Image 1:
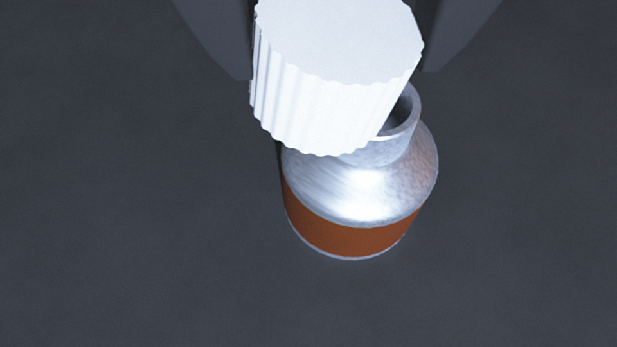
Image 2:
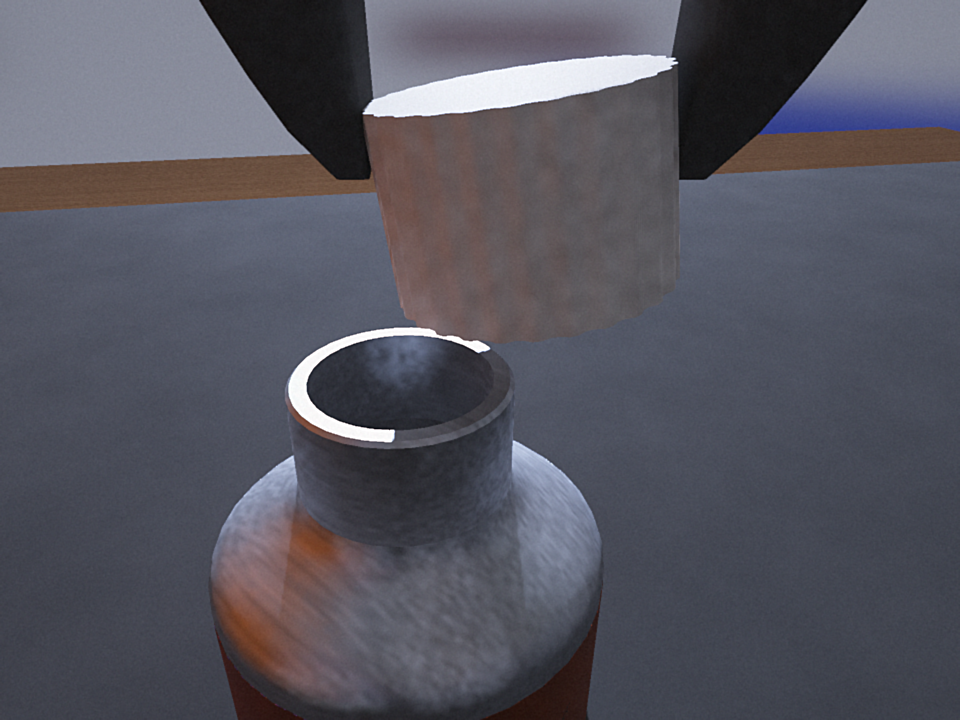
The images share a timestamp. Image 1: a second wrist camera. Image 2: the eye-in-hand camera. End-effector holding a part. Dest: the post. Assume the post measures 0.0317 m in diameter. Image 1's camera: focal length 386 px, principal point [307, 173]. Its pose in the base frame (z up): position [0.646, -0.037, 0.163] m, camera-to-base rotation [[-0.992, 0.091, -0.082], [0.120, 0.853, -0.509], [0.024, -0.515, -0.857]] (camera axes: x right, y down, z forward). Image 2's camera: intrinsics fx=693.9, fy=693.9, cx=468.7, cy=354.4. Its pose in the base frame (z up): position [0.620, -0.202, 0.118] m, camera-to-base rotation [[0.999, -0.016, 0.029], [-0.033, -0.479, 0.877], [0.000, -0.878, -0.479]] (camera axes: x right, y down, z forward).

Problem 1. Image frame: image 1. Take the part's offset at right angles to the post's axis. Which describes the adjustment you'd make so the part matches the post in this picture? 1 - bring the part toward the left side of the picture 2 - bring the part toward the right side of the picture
2

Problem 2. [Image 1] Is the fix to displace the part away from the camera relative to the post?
Yes

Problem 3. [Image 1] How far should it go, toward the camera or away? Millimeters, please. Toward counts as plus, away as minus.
-13.0 mm

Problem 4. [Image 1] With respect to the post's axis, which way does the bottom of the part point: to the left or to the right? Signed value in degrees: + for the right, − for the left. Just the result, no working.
-8.6

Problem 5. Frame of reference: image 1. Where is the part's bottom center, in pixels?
[318, 98]

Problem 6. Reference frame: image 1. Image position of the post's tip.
[372, 99]

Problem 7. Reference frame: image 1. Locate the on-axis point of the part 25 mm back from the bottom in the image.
[340, 26]

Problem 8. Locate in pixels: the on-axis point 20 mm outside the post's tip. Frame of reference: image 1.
[384, 50]

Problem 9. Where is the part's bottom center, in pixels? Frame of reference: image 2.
[536, 279]

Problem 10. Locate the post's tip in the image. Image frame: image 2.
[401, 376]

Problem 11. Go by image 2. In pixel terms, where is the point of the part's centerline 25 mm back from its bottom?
[515, 95]

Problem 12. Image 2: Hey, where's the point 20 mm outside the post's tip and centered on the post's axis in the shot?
[393, 239]

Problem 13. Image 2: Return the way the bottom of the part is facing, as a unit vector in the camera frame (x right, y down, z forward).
[0.15, 0.88, 0.45]

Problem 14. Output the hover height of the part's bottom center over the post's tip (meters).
0.0111 m

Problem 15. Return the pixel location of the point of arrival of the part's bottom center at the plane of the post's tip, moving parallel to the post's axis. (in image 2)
[532, 348]

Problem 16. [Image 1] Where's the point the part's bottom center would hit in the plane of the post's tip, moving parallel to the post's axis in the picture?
[316, 122]

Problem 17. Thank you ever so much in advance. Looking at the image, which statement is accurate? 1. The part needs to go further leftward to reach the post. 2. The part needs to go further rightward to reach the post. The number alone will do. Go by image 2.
1

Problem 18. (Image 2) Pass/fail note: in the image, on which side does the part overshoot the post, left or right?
Right

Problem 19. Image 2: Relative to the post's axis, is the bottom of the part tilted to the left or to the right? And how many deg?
right, 8.5°

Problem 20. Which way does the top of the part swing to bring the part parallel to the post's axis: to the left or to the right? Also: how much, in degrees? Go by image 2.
right, 8.5°
